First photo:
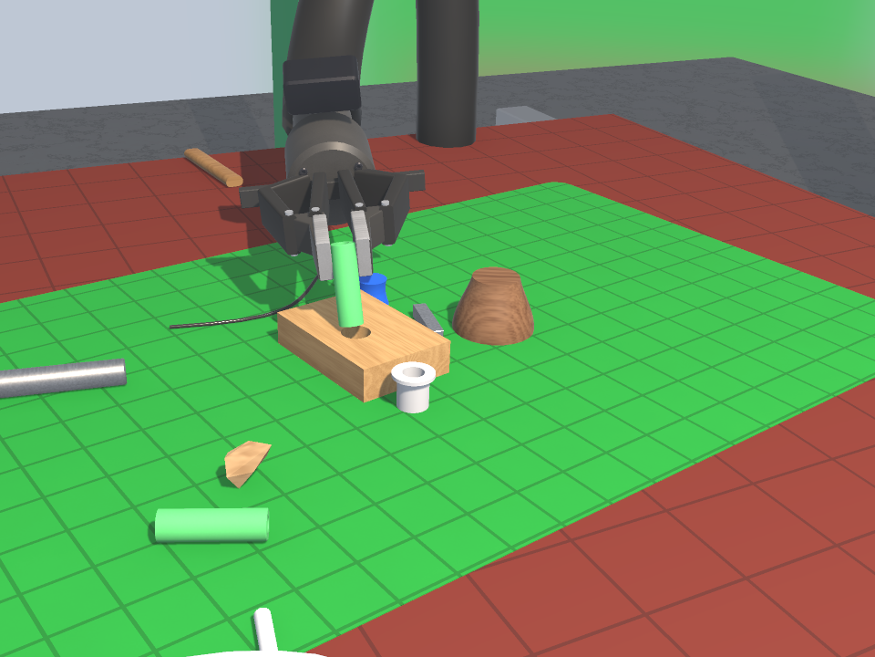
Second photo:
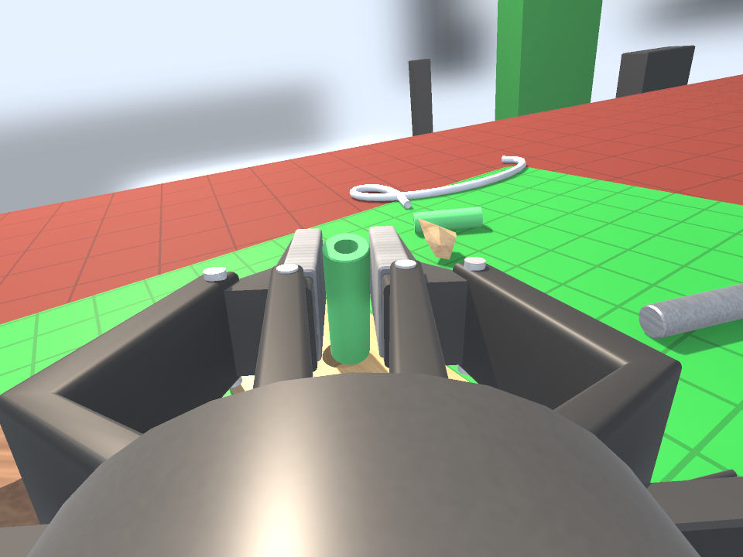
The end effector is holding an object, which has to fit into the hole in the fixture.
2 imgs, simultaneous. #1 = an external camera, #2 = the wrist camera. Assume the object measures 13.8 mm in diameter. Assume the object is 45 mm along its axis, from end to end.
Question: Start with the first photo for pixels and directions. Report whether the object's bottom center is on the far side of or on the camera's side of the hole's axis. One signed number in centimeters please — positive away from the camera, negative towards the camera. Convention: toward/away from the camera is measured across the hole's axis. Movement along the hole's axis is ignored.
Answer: +0.3
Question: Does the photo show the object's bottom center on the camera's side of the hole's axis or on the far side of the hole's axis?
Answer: far side
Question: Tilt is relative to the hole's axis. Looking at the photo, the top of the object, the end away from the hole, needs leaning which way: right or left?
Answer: right
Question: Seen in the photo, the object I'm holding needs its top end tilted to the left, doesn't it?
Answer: No
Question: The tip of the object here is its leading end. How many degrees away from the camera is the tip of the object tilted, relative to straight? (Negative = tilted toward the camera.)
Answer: -13°
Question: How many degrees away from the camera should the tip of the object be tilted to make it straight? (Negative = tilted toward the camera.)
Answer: 13°
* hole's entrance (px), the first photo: (355, 332)
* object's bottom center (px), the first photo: (351, 324)
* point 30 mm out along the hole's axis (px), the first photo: (355, 282)
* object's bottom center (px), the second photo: (350, 349)
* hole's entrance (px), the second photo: (345, 353)
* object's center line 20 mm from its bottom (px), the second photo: (348, 309)
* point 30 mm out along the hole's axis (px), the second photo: (333, 280)
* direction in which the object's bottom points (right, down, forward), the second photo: [0.00, 0.75, 0.66]
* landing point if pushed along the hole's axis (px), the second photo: (351, 357)
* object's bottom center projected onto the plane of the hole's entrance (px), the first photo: (351, 330)
